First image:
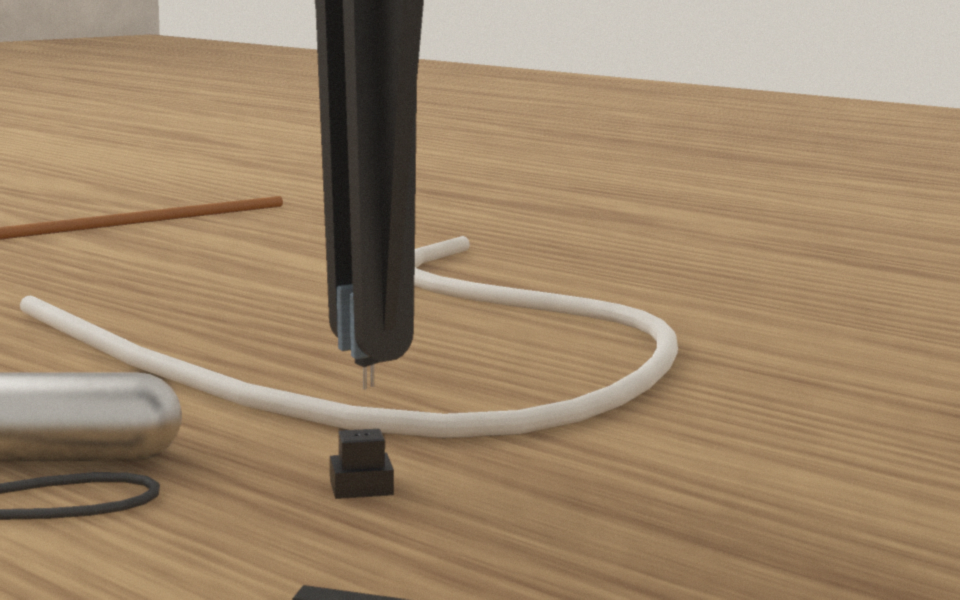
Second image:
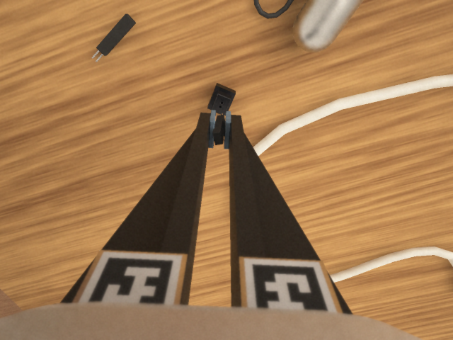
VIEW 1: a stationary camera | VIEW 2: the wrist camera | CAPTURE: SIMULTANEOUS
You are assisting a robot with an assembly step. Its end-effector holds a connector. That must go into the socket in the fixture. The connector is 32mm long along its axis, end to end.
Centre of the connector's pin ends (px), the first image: [368, 387]
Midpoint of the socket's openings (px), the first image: [361, 434]
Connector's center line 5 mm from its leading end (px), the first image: [368, 369]
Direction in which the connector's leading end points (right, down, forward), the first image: [-0.02, 0.95, 0.31]
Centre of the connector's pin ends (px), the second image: [222, 116]
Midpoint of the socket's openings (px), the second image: [221, 105]
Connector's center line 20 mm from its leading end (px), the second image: [219, 129]
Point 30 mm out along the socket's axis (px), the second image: [219, 124]
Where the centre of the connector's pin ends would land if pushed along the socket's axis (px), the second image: [222, 109]
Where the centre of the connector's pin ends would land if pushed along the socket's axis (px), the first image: [368, 431]
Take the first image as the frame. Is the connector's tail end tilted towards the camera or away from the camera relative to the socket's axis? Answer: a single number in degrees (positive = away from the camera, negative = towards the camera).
-3
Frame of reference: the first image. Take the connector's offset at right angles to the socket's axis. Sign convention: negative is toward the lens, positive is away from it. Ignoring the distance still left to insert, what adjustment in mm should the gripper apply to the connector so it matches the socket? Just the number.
-2.3
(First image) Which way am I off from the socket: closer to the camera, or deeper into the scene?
Deeper into the scene.
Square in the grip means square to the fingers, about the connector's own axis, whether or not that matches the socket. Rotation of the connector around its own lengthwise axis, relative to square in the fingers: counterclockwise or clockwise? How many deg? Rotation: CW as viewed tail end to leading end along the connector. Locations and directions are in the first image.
Can't tell exactly from this view: probably between 5 deg counterclockwise and 39 deg counterclockwise. A closer look or another angle would help.
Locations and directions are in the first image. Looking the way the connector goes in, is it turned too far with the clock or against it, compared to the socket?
Against it
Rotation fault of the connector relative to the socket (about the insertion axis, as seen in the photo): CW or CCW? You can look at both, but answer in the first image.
CCW
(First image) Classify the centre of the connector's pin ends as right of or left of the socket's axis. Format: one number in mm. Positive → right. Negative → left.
1.7
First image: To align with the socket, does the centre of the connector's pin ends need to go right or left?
Left
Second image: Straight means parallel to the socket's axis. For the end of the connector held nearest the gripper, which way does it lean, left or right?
left
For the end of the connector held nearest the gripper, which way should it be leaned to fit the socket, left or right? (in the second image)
right
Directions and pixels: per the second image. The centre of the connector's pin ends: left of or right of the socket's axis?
Right
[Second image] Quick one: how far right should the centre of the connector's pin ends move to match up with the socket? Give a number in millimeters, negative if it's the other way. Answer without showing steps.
-1.3
